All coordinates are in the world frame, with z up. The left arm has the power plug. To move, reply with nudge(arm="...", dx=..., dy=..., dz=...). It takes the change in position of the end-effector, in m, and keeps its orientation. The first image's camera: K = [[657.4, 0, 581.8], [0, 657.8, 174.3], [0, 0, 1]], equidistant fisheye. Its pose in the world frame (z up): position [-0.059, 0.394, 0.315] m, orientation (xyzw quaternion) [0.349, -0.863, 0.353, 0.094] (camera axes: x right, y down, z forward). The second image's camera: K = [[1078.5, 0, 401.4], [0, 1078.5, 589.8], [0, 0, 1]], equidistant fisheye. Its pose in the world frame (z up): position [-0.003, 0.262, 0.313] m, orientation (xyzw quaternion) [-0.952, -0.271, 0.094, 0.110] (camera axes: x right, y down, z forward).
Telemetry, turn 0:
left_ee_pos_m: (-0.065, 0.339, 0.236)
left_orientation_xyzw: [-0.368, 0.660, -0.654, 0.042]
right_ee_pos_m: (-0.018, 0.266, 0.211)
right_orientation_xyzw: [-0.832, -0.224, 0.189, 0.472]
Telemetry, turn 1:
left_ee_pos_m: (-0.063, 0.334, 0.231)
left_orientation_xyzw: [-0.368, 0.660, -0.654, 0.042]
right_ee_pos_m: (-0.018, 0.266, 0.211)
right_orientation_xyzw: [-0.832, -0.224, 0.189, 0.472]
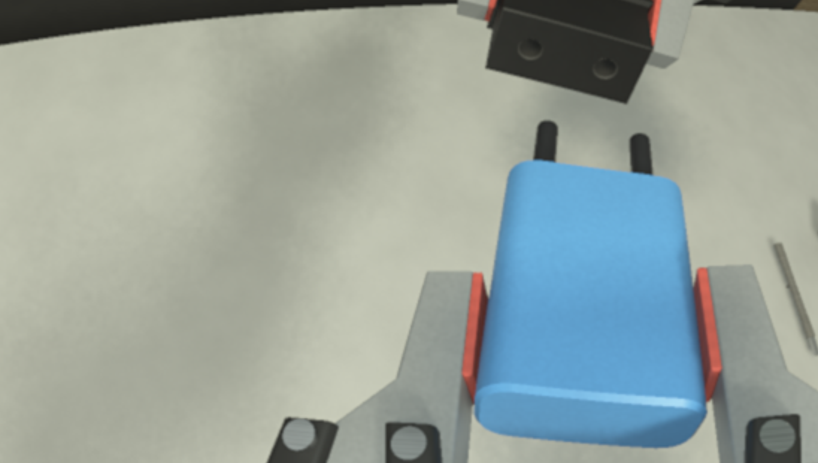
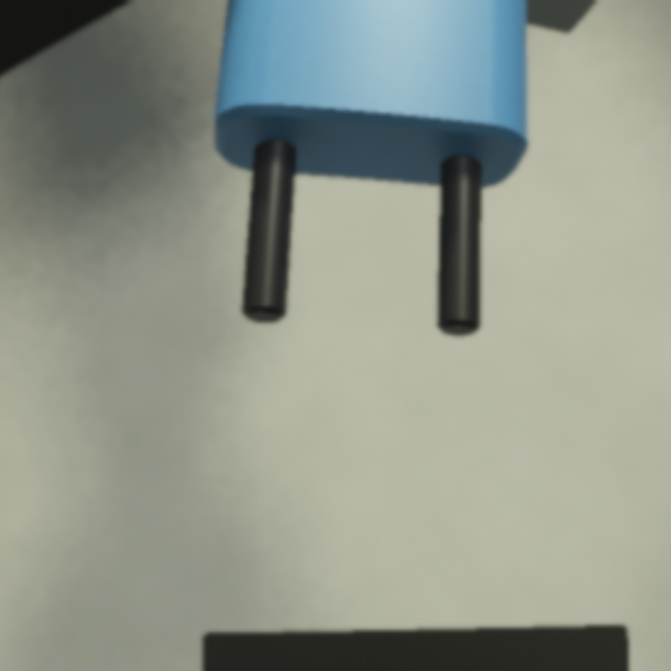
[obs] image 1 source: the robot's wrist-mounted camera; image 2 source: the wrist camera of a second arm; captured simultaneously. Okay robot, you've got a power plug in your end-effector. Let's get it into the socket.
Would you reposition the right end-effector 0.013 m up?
nudge(arm="right", dx=0.000, dy=0.000, dz=0.013)
